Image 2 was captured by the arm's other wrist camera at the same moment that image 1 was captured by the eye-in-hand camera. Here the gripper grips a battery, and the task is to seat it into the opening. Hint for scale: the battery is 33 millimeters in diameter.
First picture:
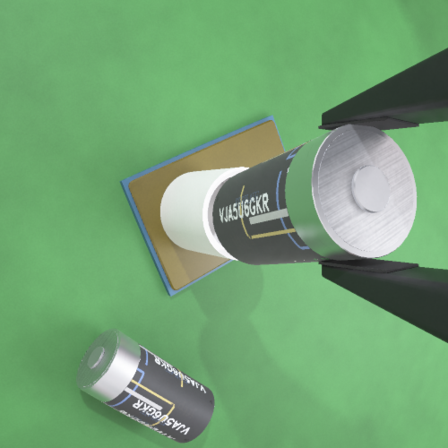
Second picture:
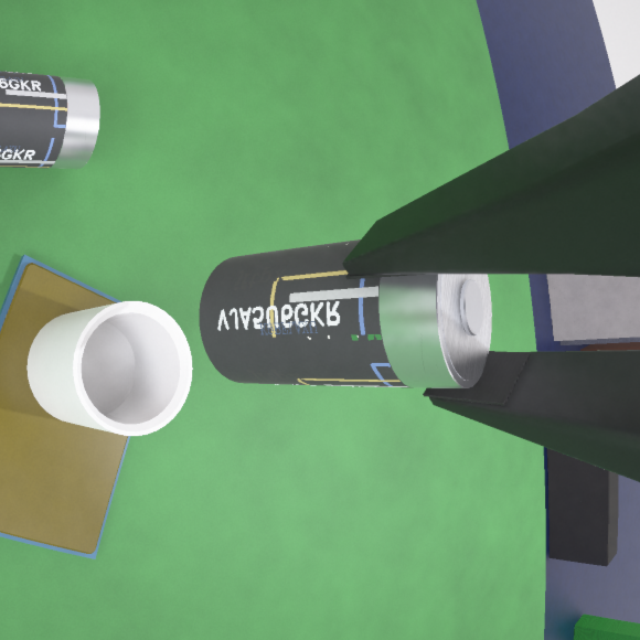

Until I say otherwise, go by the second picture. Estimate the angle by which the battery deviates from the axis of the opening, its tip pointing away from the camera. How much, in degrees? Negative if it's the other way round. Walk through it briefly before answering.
If it were straight, the battery would be seen about 38° from end-on
It's seen about 49° from end-on
Its tail end leans 49 - 38 = 11° away from the camera, so its tip points towards the camera
So: -11
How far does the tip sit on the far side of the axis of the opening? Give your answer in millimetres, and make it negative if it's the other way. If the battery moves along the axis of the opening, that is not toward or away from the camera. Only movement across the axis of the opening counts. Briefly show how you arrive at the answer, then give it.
The second picture: tip at (243, 319), opening at (135, 368)
The first picture: tip at (256, 217), opening at (244, 214)
Let g be the gap along the axis, d the offset away from the second picture's camera, and s the offset downward in the second picture
s ≈ -11.8 mm
In the second picture it looks 27.7 mm out along the axis: 0.46 g + 0.89 d + 0.06 s = 27.7
In the first picture it looks 4.3 mm out along the axis: 0.54 g - 0.66 d + 0.52 s = 4.3
Solving: g = 35.8 mm, d = 13.4 mm
So: 13.4
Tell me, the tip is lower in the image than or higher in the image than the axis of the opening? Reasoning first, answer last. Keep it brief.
Tip at (243, 319), opening at (135, 368)
Gap along the axis ≈ 36.0 mm
Pushed straight in, it lands at (172, 327)
Its miss has a component of 39.3 px up in the image
Scale that way ≈ 3.32 px/mm
Offset = 39.3 / 3.32 = 11.8 mm
So: higher
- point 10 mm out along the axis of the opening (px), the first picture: (257, 214)
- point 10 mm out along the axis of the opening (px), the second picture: (151, 368)
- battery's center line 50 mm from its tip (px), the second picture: (420, 310)
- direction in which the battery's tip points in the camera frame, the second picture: [-0.79, 0.03, 0.61]
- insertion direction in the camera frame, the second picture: [-0.66, 0.05, 0.75]
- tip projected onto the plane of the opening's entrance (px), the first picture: (207, 214)
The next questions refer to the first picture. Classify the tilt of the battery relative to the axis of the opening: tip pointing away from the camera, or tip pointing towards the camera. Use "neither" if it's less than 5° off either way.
away
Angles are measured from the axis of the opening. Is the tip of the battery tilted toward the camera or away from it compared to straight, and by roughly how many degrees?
Away from the camera, 8°
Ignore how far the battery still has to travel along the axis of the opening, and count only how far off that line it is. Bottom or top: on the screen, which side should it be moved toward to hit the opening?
top
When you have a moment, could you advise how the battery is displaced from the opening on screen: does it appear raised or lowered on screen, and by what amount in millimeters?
Lowered, 1.0 mm
